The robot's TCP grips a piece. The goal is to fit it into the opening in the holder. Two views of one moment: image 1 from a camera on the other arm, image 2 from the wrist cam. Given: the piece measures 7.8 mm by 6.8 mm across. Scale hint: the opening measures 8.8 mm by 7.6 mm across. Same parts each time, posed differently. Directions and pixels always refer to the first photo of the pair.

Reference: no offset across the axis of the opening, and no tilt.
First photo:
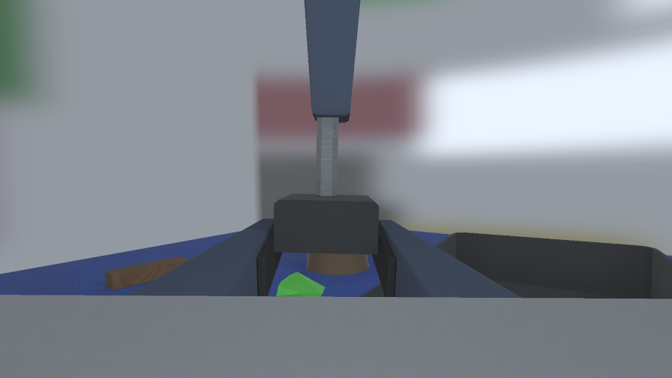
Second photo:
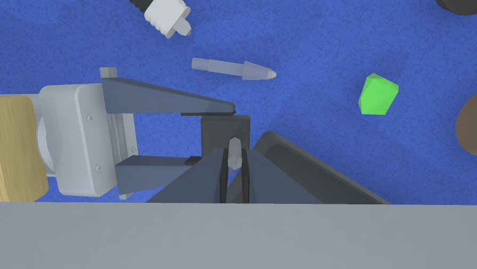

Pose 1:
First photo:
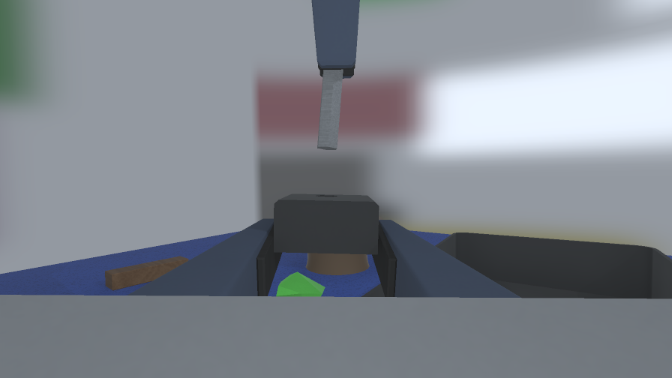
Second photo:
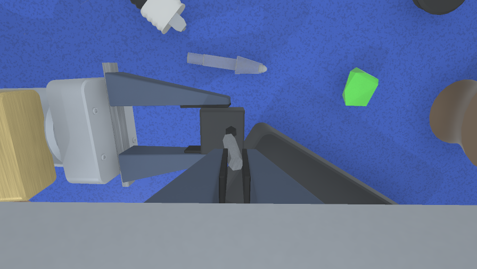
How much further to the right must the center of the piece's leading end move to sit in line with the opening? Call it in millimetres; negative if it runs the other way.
0.1
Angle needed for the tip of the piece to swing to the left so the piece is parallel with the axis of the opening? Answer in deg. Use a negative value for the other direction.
-3.4
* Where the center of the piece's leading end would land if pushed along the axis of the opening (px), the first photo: (326, 196)
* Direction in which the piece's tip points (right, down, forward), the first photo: [-0.08, 1.00, -0.03]
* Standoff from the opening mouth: 17.1 mm

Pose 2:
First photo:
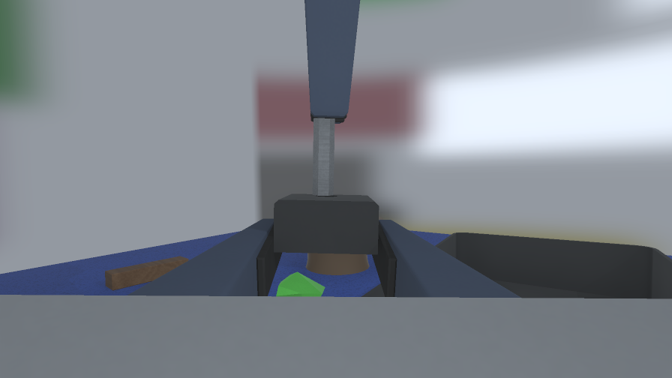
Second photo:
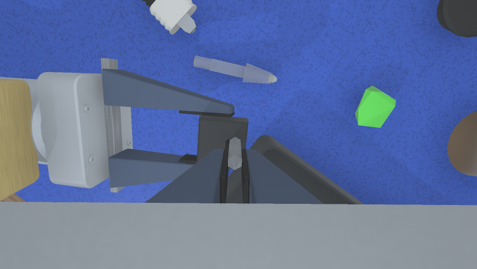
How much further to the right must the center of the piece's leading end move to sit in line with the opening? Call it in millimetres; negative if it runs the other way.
1.3
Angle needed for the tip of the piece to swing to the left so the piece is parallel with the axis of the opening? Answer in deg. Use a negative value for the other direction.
0.0
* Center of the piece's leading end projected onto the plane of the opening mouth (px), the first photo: (322, 195)
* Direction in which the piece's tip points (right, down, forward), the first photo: [-0.02, 1.00, 0.05]
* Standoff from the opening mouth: 0.2 mm

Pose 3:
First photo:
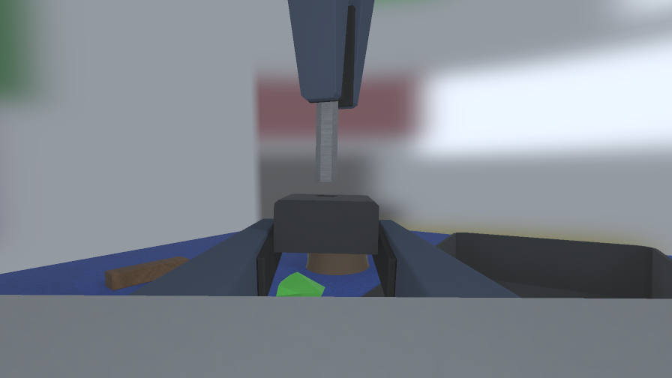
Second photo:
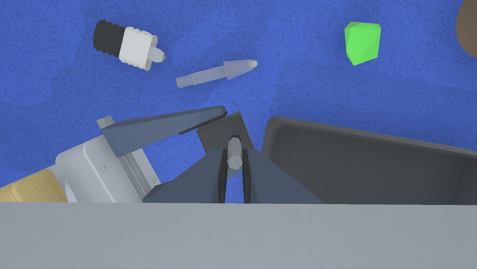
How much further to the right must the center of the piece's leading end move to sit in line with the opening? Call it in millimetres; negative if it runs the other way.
0.2
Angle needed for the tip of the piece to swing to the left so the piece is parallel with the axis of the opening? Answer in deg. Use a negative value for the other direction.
0.0
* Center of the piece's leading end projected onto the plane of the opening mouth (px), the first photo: (325, 195)
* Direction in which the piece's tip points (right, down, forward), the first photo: [-0.02, 1.00, 0.04]
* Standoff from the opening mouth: 5.3 mm
